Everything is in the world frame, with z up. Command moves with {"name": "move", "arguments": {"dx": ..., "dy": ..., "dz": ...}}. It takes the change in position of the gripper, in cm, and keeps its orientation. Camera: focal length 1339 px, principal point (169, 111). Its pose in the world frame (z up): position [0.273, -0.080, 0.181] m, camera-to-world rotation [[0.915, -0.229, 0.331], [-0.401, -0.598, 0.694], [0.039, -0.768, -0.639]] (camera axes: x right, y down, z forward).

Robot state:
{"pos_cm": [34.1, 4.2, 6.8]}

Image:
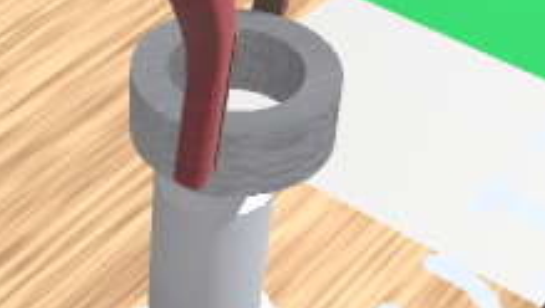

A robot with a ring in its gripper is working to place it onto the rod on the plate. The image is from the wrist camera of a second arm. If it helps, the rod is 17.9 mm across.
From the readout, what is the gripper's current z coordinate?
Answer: 6.8 cm
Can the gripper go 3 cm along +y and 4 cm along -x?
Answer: {"name": "move", "arguments": {"dx": -4.0, "dy": 3.0, "dz": 0.0}}
